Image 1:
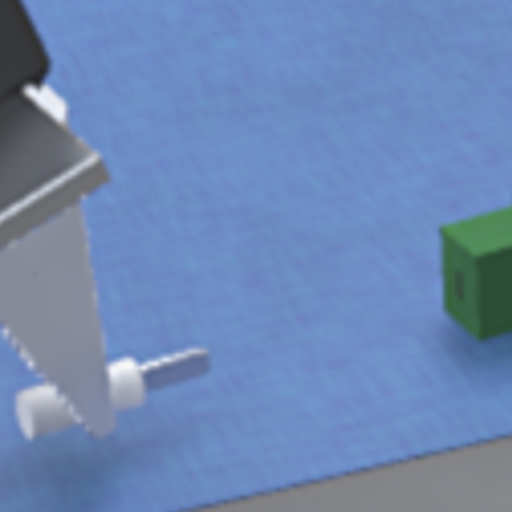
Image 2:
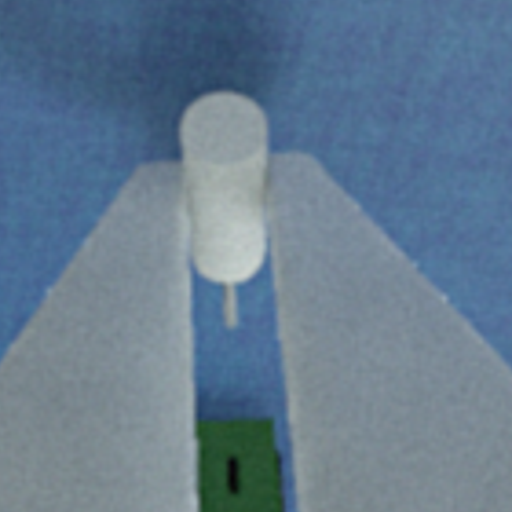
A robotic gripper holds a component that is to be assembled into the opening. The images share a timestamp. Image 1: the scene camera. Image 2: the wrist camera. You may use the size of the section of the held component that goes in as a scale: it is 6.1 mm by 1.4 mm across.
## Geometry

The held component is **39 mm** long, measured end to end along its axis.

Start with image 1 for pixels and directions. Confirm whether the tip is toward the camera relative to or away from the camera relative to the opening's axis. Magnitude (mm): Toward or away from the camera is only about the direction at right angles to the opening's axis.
0 mm
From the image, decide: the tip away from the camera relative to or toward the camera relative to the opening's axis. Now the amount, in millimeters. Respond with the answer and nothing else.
0 mm
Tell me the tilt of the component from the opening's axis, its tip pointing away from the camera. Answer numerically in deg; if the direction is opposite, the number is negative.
0
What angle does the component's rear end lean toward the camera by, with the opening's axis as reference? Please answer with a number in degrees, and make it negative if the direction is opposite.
0
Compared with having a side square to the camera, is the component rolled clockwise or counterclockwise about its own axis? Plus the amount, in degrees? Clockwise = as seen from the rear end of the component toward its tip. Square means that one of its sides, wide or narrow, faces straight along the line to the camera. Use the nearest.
Hard to tell from this view: probably between 42° clockwise and 19° counterclockwise. I'd look again from closer, or from another side.
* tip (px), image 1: (208, 359)
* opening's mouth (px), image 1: (459, 284)
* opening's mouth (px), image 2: (233, 475)
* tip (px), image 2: (229, 312)
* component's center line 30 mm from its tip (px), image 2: (225, 178)
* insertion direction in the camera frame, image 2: [0.06, 0.60, 0.80]
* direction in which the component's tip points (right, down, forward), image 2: [0.06, 0.60, 0.80]
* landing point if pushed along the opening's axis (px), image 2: (233, 476)
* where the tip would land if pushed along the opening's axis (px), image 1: (459, 283)
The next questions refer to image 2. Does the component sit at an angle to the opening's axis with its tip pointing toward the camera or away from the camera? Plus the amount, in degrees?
0°
